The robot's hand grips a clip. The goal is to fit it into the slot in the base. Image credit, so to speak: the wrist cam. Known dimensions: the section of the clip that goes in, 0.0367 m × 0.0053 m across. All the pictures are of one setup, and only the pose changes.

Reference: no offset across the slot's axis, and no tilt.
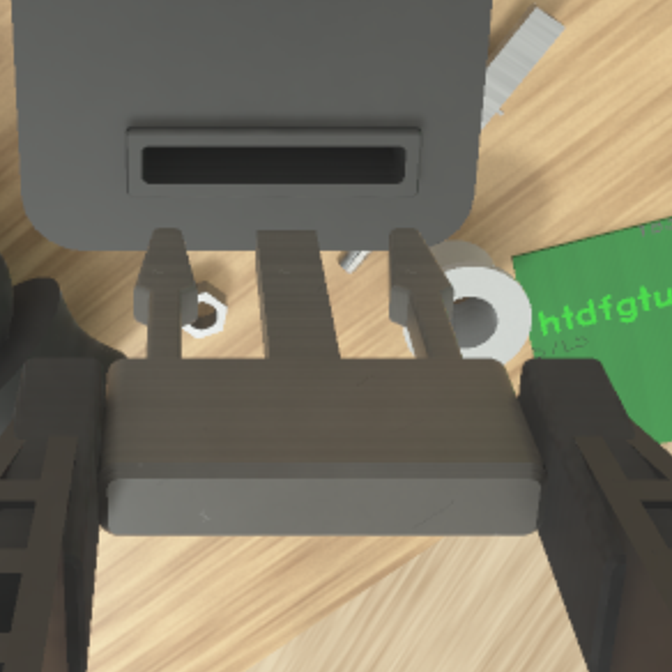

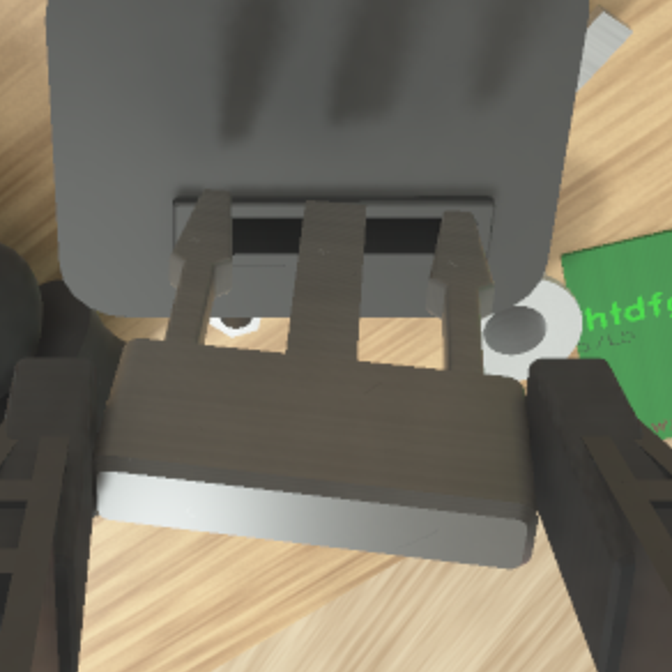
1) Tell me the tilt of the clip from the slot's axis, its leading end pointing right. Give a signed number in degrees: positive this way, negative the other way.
9
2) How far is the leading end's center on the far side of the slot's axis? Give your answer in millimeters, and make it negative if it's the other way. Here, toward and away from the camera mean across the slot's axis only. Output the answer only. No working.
-8.1
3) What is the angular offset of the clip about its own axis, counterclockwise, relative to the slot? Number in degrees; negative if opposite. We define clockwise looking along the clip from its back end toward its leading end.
0
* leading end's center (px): [335, 218]
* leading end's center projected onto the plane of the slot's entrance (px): [329, 184]

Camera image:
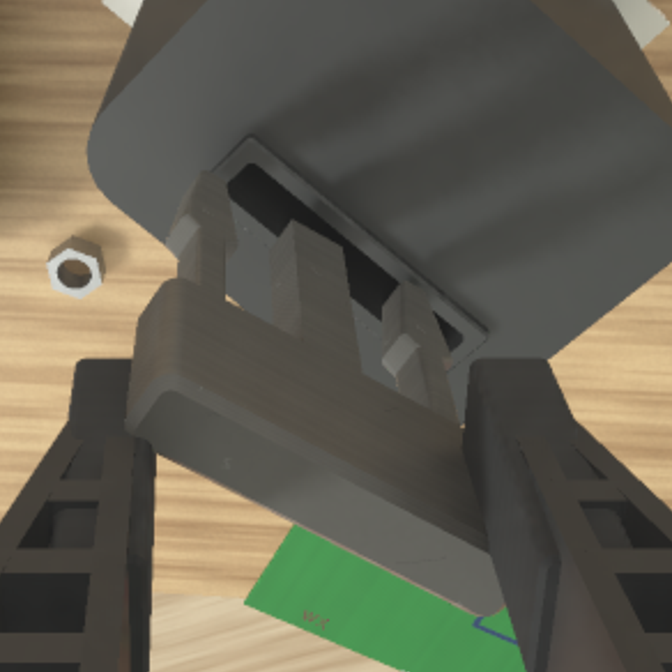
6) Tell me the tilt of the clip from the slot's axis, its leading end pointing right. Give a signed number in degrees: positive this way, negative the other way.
-4
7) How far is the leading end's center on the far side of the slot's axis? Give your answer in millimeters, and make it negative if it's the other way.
-4.2
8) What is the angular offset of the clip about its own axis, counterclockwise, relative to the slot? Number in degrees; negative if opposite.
10
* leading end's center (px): [305, 247]
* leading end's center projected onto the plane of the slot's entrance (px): [305, 236]

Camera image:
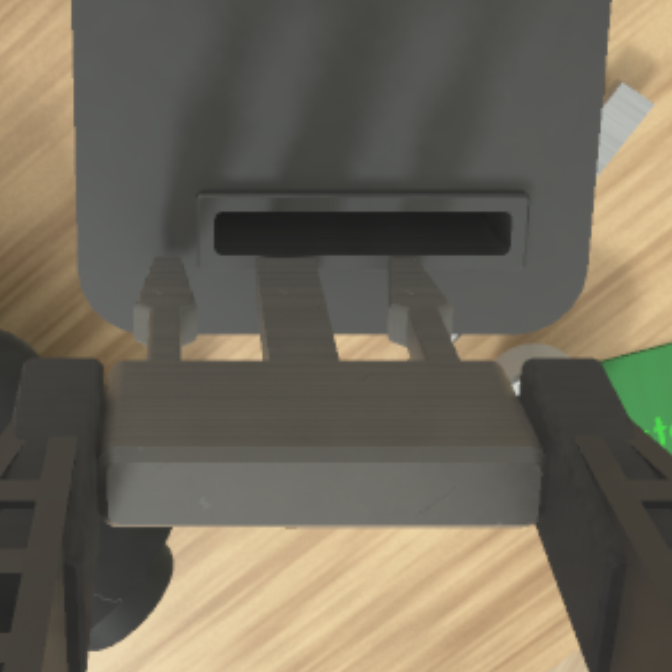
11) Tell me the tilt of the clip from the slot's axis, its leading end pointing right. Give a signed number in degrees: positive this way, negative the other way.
0
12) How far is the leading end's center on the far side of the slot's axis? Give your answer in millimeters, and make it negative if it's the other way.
2.1
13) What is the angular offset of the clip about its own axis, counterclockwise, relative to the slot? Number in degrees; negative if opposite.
0
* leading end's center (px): [284, 276]
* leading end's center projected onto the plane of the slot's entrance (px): [283, 269]

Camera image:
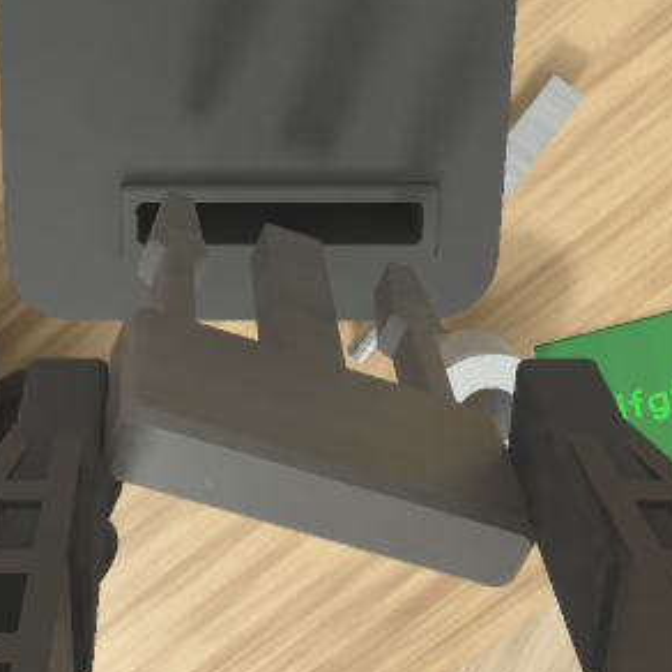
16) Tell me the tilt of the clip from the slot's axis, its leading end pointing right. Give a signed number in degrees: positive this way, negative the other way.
1
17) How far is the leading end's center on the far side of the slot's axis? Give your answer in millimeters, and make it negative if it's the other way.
-0.1
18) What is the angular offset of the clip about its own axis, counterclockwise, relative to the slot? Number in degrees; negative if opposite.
-20
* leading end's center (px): [285, 247]
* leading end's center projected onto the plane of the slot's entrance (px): [280, 223]

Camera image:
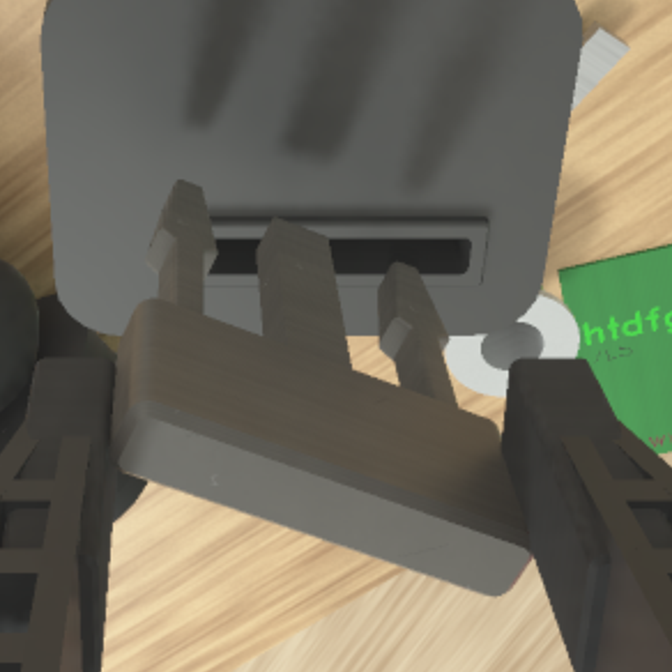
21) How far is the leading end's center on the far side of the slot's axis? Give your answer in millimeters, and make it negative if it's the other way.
-7.6
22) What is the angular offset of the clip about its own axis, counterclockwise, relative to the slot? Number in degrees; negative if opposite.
-23
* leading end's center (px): [291, 241]
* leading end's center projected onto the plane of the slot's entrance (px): [288, 213]

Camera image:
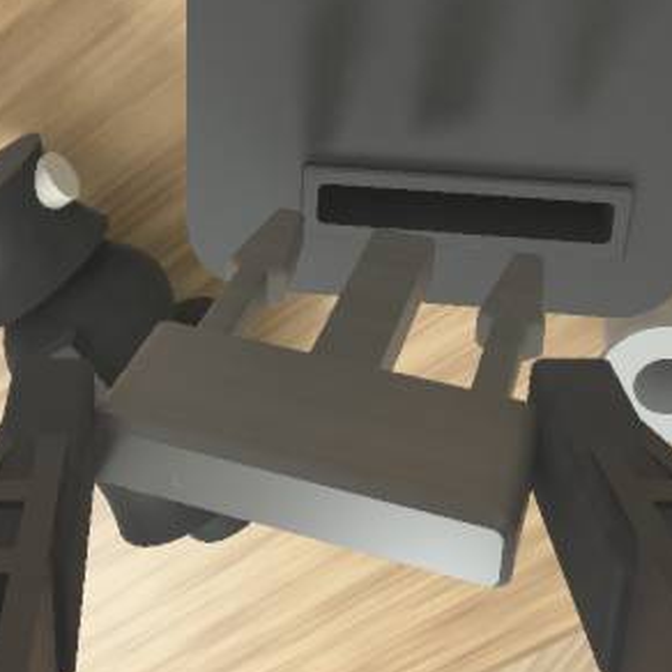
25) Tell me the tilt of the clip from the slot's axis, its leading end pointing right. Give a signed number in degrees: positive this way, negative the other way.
13
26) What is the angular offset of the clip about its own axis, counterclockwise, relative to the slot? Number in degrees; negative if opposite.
0
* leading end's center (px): [404, 249]
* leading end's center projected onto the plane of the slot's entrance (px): [404, 211]
